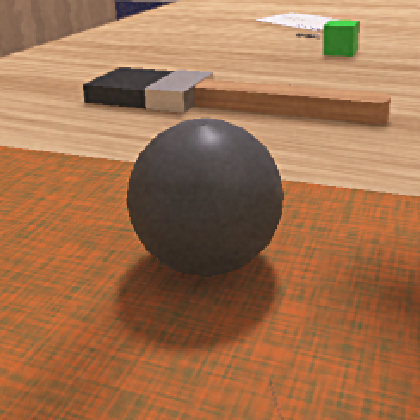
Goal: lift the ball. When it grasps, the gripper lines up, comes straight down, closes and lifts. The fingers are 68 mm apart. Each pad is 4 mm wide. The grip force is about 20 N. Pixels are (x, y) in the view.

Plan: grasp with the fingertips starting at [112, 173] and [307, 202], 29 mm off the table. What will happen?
It's held firmly, and lifts cleanly.
